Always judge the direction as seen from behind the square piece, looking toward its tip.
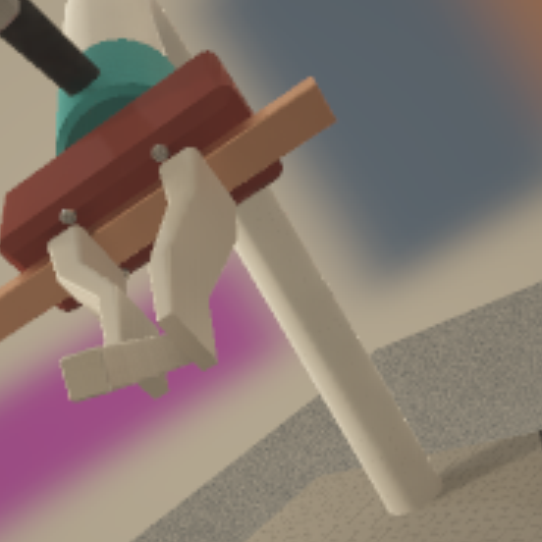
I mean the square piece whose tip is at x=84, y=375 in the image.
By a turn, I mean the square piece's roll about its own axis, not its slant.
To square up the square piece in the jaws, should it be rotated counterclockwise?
No
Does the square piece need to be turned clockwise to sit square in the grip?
Yes
